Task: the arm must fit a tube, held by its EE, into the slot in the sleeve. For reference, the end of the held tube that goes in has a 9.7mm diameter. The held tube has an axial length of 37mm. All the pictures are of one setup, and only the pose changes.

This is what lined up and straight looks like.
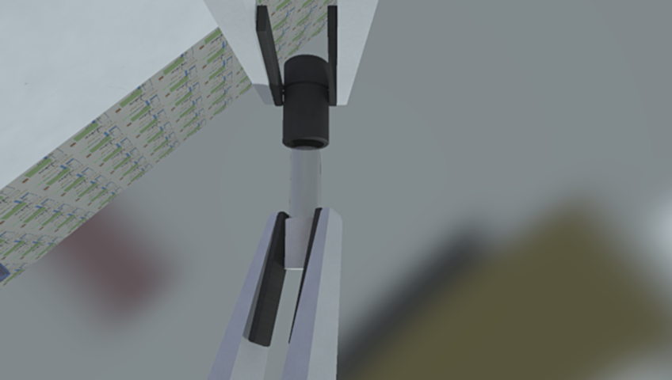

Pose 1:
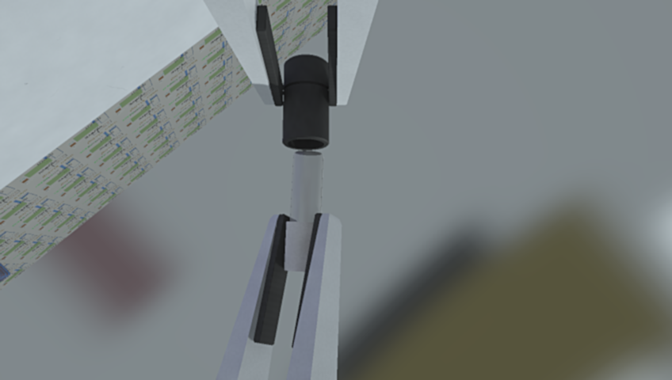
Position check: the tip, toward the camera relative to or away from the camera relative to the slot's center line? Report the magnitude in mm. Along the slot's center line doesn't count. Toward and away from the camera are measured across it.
Away, 1.8 mm

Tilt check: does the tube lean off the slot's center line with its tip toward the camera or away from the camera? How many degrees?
Toward, 6°

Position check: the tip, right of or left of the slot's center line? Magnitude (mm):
Right, 0.9 mm

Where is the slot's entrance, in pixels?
(305, 144)

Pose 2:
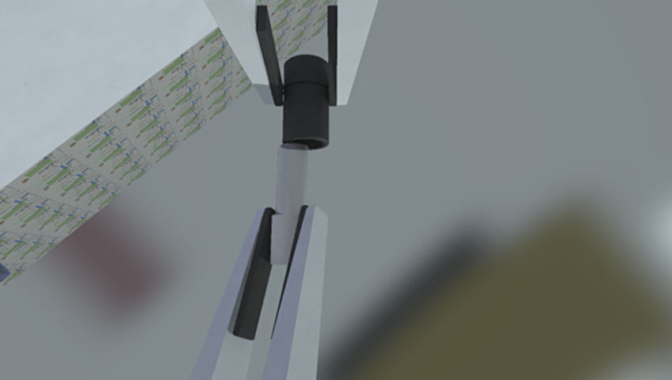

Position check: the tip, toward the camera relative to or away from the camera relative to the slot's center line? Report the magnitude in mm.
Away, 0.7 mm

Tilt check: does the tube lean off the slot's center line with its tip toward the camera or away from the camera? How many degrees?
Toward, 3°

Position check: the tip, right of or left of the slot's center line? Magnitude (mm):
Left, 3.8 mm

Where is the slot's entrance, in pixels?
(305, 144)

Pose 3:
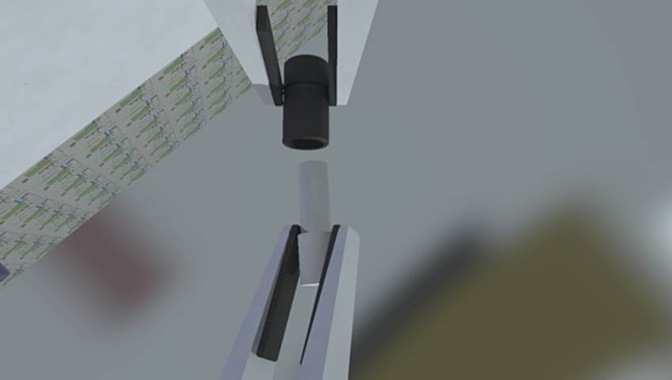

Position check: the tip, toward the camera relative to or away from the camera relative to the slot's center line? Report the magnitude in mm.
Away, 0.1 mm

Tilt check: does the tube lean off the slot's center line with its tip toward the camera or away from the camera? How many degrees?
Away, 3°

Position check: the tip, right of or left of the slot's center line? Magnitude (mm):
Right, 2.3 mm

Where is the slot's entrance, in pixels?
(305, 144)

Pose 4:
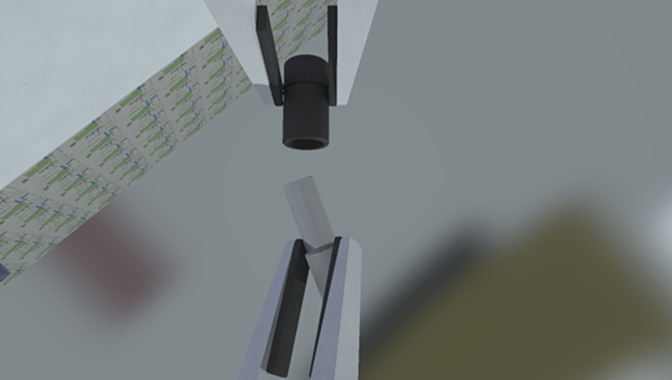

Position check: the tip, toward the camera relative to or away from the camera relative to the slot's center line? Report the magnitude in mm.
Toward, 3.5 mm

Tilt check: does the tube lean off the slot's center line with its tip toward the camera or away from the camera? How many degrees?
Toward, 12°

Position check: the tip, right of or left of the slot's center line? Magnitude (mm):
Left, 2.5 mm

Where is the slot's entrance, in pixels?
(305, 144)

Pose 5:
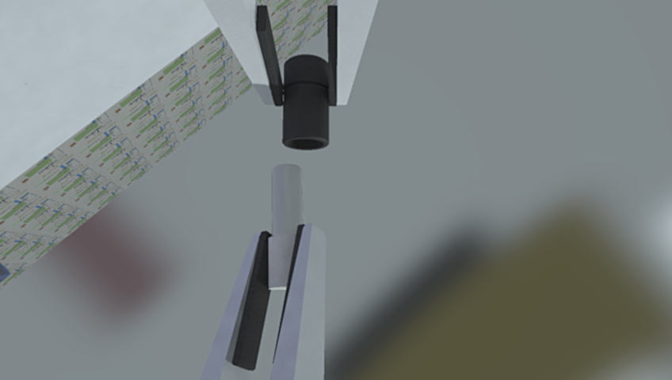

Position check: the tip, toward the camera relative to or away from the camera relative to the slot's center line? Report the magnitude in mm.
Away, 1.0 mm

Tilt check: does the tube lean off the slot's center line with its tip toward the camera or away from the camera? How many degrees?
Away, 5°

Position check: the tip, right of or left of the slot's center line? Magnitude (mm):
Left, 5.8 mm

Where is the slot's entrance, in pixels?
(305, 144)

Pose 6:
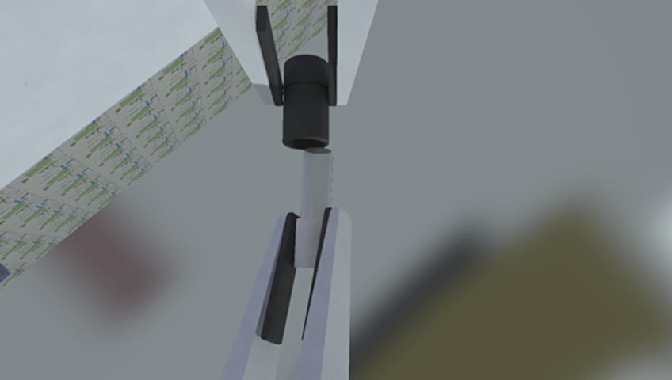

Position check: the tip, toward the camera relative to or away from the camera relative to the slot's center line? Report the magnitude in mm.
Away, 1.8 mm

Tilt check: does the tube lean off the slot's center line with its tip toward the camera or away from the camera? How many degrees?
Toward, 3°

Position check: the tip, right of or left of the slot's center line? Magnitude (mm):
Right, 4.0 mm

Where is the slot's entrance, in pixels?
(305, 144)

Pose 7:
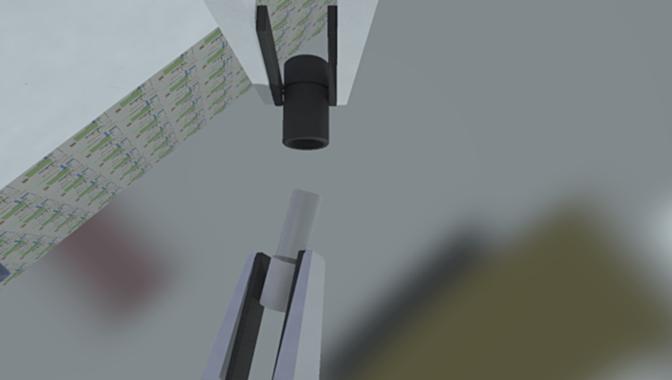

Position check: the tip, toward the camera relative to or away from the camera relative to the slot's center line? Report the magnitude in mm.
Away, 1.4 mm

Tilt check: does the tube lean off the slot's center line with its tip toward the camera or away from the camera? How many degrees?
Toward, 11°

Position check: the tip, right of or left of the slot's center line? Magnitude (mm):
Right, 1.0 mm

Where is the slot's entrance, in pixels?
(305, 144)
